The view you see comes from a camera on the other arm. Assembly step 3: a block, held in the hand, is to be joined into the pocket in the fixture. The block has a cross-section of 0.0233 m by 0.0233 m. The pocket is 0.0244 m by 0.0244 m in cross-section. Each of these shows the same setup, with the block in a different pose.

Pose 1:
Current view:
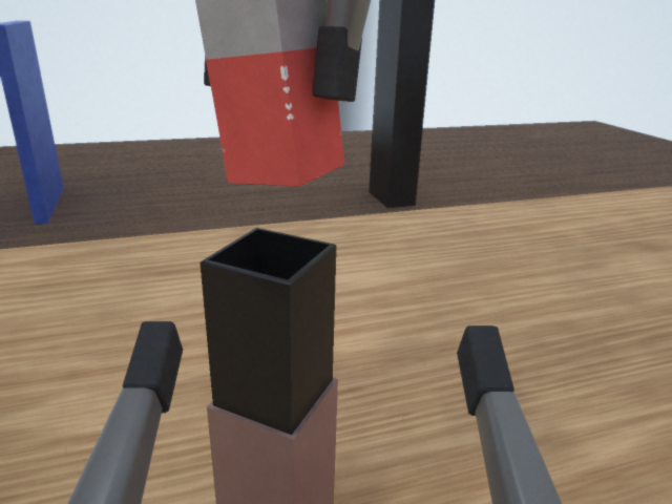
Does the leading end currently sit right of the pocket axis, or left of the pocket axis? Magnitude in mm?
5 mm right
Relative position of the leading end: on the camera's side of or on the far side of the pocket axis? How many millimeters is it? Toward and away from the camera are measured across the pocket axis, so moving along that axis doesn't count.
9 mm to the far side
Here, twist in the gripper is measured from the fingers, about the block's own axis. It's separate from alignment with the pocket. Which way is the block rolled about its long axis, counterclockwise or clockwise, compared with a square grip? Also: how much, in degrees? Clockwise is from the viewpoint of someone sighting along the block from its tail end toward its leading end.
5° clockwise
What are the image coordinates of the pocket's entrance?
[271, 252]
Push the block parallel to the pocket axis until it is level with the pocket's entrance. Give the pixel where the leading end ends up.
[288, 238]
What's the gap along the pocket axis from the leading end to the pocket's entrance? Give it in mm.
20 mm

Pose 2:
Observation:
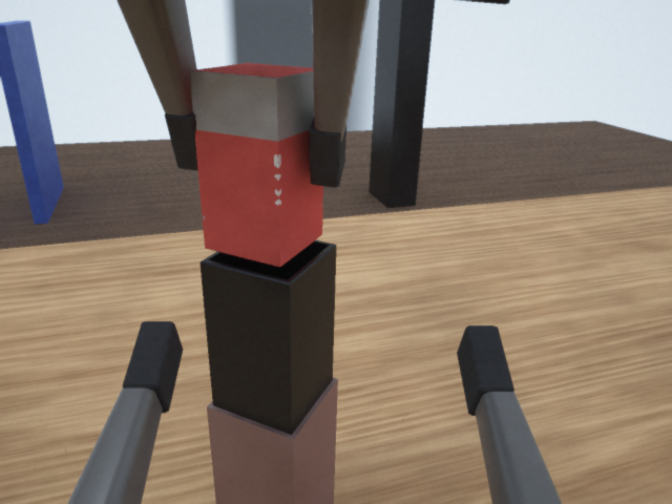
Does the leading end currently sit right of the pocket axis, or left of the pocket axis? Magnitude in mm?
1 mm left
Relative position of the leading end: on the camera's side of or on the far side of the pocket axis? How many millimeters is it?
1 mm to the far side
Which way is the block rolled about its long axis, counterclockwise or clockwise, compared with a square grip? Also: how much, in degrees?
17° clockwise
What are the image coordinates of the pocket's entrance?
[271, 252]
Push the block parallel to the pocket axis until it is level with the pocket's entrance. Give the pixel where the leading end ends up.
[266, 250]
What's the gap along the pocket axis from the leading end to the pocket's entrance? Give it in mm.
3 mm

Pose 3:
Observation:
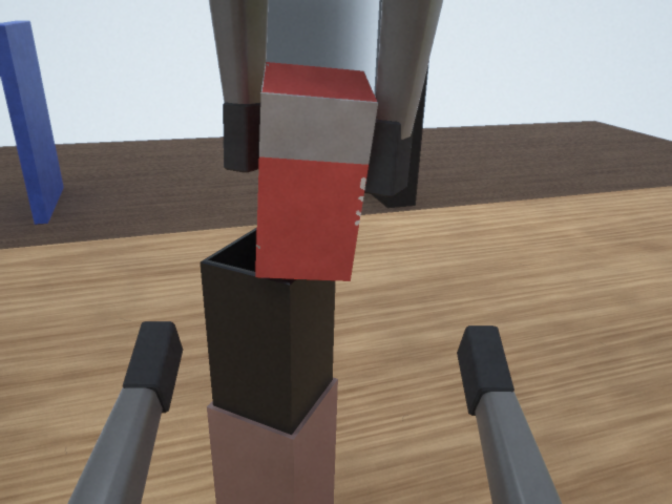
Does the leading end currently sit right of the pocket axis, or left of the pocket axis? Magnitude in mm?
8 mm right
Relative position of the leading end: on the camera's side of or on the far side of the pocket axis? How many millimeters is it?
7 mm to the camera's side
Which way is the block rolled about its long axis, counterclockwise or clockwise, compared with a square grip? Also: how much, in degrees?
29° counterclockwise
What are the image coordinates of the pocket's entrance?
[271, 252]
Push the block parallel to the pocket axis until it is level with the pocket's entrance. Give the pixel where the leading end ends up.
[302, 262]
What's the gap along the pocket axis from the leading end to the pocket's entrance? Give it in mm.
3 mm

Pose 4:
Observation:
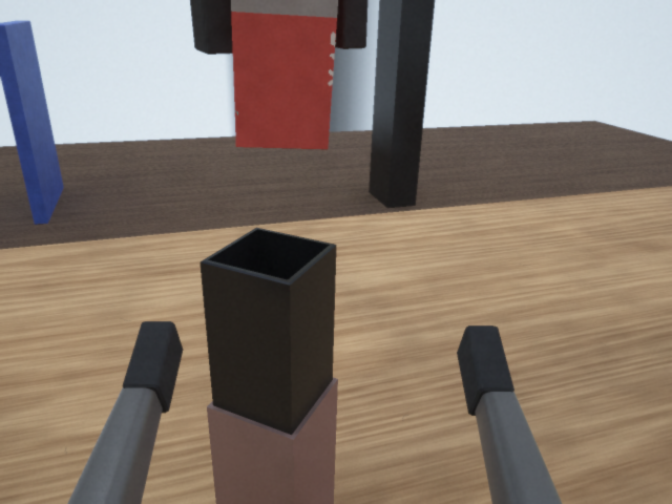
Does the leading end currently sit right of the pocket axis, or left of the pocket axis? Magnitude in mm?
4 mm right
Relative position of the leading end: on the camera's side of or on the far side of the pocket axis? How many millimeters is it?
12 mm to the far side
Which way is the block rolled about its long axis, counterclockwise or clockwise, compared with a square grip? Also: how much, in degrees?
21° clockwise
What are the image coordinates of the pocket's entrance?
[271, 252]
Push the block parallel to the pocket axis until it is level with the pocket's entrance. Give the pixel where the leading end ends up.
[283, 234]
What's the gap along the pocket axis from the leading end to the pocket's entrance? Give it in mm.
31 mm

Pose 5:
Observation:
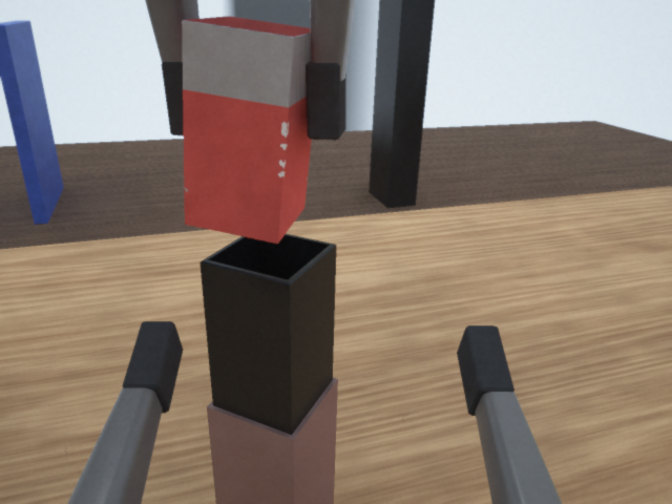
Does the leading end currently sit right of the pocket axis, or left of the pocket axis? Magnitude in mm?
6 mm left
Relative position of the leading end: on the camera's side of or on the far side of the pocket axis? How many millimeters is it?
5 mm to the camera's side
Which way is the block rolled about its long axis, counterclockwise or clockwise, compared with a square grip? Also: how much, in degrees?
3° clockwise
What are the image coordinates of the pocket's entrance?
[271, 252]
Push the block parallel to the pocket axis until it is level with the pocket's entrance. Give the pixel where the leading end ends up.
[250, 261]
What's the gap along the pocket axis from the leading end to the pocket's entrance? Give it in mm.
13 mm

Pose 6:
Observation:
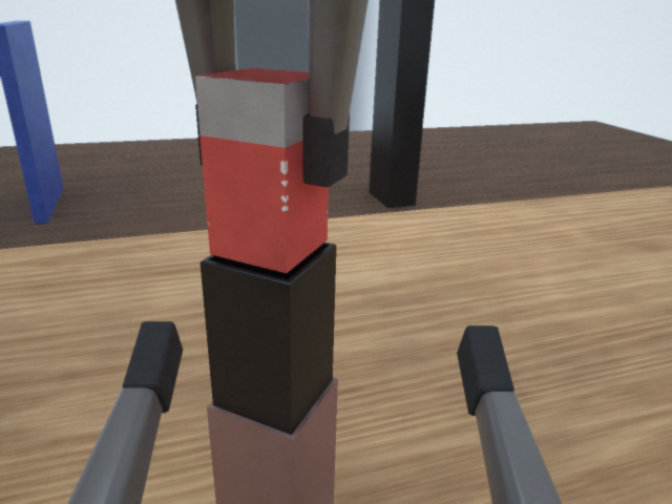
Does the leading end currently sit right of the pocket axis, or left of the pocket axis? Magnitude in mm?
0 mm
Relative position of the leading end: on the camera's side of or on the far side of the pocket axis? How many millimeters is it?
0 mm
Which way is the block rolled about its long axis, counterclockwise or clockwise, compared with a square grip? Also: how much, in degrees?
0°
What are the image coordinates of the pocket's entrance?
[271, 252]
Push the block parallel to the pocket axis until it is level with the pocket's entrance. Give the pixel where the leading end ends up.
[270, 252]
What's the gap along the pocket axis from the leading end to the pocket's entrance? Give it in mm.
1 mm

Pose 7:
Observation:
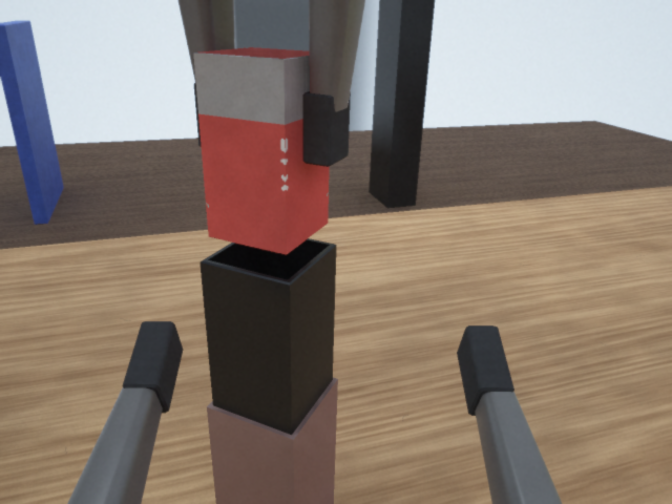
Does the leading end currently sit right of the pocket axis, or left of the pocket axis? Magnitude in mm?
0 mm
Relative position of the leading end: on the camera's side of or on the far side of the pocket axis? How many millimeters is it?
0 mm
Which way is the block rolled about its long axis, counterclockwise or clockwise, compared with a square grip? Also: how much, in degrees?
0°
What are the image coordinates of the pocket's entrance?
[271, 252]
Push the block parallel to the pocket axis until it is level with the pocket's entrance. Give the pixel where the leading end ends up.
[271, 252]
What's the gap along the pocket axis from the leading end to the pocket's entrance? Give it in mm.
6 mm

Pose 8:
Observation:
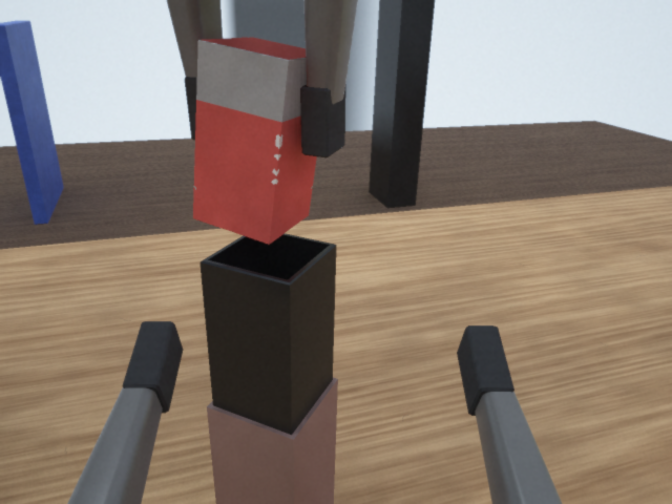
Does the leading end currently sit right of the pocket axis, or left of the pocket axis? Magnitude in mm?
5 mm left
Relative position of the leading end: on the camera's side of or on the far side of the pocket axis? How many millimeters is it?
7 mm to the far side
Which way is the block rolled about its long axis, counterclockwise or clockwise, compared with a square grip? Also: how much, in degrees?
0°
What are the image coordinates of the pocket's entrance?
[271, 252]
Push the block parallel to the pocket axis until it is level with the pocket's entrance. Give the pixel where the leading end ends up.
[254, 242]
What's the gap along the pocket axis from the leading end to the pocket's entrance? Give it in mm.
8 mm
